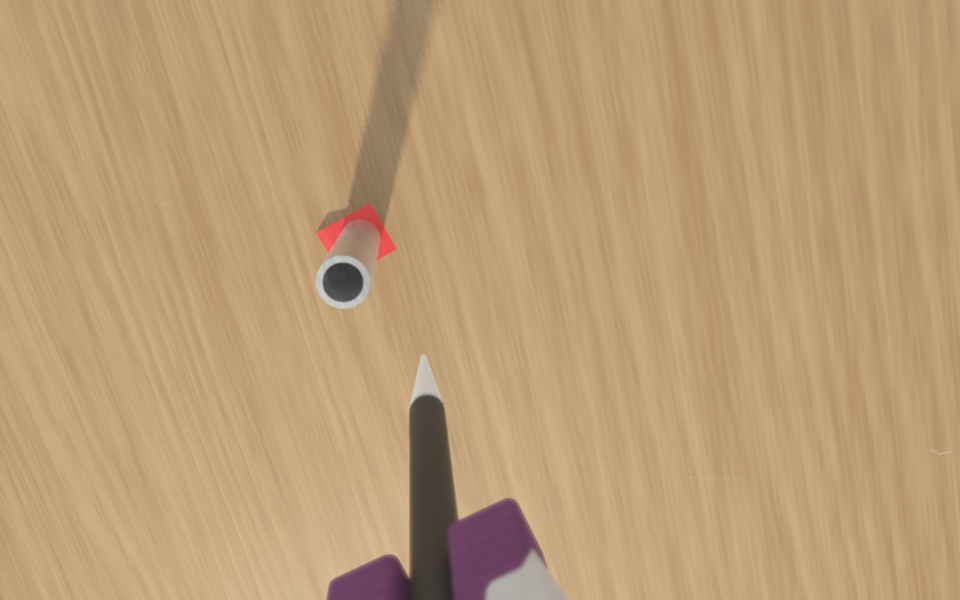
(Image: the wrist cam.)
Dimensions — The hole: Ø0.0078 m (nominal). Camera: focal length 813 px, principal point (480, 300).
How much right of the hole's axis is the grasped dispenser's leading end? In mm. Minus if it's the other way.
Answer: +15

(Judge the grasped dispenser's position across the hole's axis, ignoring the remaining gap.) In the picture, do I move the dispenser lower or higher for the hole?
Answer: Move it higher in the picture.

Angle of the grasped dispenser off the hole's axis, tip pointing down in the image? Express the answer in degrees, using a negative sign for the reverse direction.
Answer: 0

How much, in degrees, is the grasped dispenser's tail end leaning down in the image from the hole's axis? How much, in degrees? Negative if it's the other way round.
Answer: 0
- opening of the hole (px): (343, 282)
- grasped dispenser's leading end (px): (423, 357)
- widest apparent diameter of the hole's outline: 41 px
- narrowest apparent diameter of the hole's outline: 40 px
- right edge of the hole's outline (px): (363, 282)
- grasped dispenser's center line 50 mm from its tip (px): (430, 464)
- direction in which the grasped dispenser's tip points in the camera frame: [-0.09, -0.22, 0.97]
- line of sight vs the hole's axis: 12°

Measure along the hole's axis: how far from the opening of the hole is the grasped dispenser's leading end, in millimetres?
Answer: Unclear when looking along the axis: probably 0 to 7 mm. A side view would help.
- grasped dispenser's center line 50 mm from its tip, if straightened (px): (430, 464)
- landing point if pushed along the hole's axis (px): (423, 351)
